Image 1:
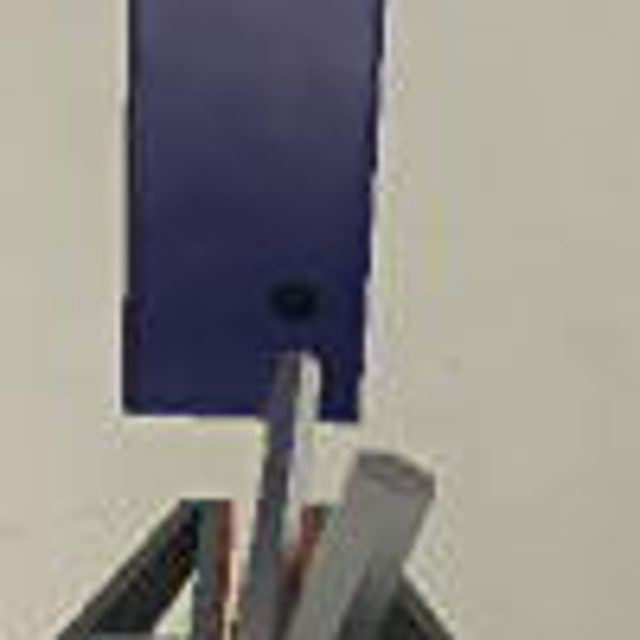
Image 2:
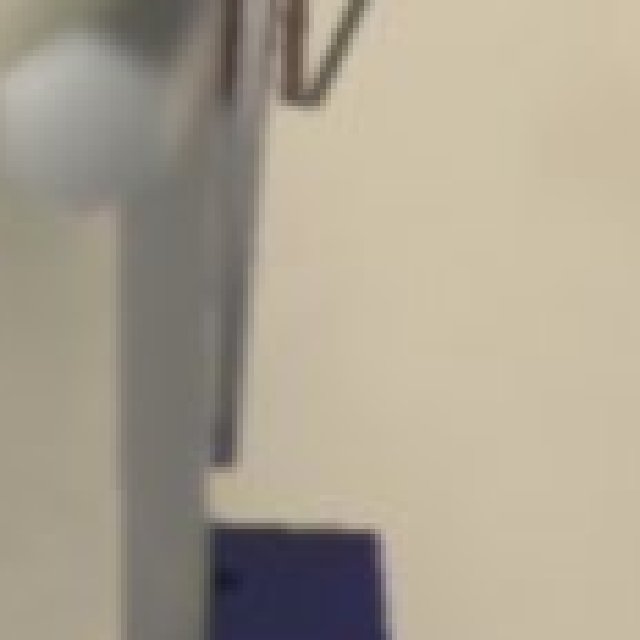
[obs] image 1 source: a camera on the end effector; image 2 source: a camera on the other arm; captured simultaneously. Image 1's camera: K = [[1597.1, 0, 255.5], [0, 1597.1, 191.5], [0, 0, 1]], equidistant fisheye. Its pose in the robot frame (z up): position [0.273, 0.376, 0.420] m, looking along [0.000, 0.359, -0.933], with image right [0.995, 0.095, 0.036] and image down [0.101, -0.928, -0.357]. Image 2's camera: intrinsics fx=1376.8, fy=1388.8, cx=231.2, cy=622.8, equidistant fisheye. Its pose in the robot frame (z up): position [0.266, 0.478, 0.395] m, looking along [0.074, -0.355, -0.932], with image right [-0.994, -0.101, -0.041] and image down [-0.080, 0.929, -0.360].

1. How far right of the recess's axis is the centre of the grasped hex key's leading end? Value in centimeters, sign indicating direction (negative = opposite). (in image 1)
0.0
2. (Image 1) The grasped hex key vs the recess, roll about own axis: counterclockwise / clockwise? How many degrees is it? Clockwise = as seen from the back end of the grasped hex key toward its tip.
Unclear from this view: probably between 39° clockwise and 4° clockwise. A closer look or another angle would help.
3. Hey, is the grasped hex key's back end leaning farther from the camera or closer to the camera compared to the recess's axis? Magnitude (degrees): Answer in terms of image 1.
0°
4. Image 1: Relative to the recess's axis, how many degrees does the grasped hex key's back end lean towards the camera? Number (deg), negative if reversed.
0
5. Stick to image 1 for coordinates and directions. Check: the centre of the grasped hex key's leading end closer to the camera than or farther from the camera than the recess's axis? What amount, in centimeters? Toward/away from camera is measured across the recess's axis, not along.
Farther, 0.3 cm
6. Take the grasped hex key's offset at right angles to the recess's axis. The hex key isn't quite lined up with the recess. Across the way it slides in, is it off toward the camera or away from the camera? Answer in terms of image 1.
away
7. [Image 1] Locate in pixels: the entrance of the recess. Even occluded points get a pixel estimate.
[294, 302]
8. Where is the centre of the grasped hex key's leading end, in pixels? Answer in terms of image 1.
[296, 370]
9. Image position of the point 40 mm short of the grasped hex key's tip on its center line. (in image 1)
[270, 578]
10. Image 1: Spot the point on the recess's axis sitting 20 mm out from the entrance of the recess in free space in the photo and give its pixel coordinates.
[293, 376]
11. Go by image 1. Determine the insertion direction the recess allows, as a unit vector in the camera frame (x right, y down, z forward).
[0.03, -0.26, 0.96]
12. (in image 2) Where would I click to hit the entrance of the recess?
[217, 580]
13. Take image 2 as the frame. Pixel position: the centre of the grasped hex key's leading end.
[218, 463]
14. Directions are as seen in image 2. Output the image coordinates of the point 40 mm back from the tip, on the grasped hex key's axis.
[248, 59]
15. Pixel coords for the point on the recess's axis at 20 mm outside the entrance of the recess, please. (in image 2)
[222, 399]
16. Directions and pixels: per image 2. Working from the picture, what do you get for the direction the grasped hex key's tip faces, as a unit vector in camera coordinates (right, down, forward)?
[-0.07, 0.84, 0.53]
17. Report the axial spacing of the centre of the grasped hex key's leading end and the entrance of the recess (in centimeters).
1.2 cm
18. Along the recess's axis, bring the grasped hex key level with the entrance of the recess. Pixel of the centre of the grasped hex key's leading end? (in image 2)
[215, 567]
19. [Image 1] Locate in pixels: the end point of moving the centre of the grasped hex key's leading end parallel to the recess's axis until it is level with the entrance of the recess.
[296, 326]
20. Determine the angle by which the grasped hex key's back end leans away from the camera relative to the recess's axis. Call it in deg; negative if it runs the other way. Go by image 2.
0
